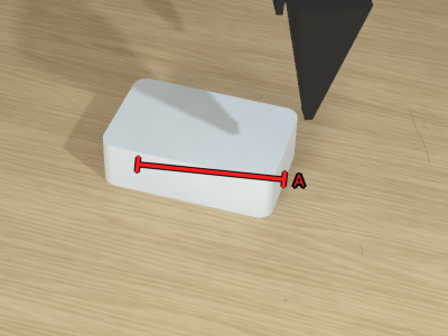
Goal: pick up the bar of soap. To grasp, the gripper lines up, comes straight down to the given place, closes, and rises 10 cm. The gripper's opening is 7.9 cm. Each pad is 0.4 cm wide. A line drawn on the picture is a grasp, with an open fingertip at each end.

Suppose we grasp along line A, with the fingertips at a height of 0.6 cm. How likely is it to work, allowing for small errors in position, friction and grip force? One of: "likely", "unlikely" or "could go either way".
unlikely
